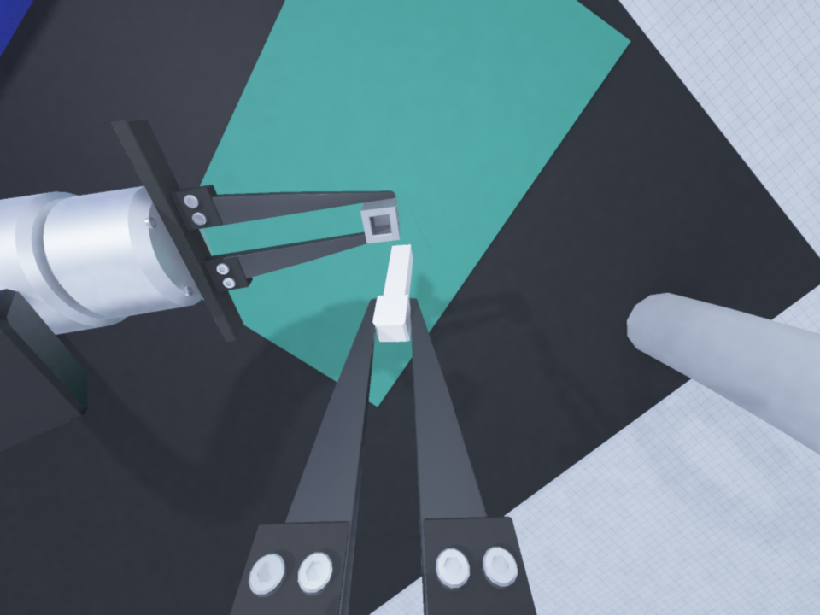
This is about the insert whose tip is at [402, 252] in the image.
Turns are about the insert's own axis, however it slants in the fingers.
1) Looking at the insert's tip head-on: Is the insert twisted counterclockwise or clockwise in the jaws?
clockwise
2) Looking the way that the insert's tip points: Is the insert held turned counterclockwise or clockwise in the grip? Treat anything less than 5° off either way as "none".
counterclockwise
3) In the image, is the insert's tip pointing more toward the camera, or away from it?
away
